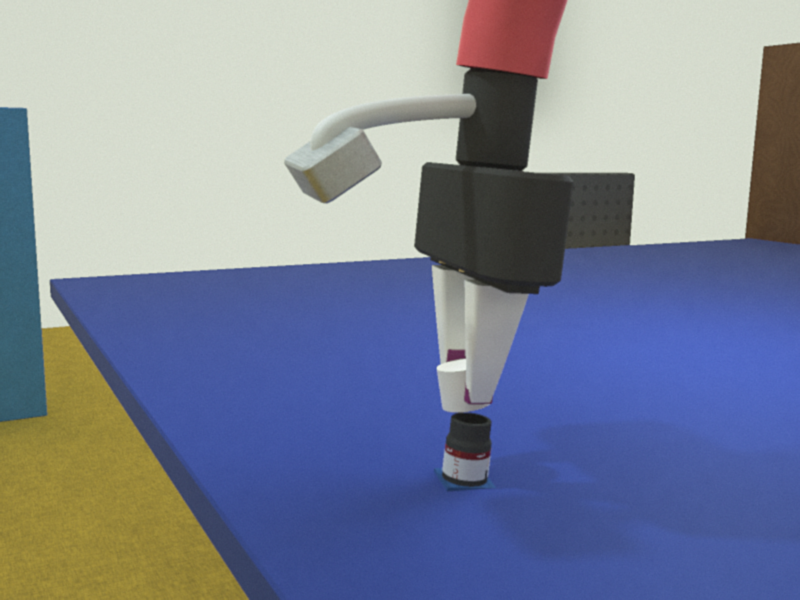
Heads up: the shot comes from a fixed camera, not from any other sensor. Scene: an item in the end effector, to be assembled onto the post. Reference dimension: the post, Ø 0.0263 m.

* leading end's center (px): (466, 405)
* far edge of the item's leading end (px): (467, 398)
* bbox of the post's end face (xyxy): [451, 412, 490, 425]
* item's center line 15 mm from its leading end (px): (463, 382)
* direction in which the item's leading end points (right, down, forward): [0.15, 0.98, 0.14]
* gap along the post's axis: 6.0 mm
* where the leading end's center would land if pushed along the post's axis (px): (465, 413)
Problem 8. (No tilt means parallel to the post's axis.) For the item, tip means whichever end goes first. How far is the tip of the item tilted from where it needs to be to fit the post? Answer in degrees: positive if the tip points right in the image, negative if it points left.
+14.0°
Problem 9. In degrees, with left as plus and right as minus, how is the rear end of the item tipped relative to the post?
+14.0°
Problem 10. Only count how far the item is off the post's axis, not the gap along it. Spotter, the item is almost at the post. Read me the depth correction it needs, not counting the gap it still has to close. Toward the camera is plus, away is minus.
+8.2 mm
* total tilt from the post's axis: 14.0°
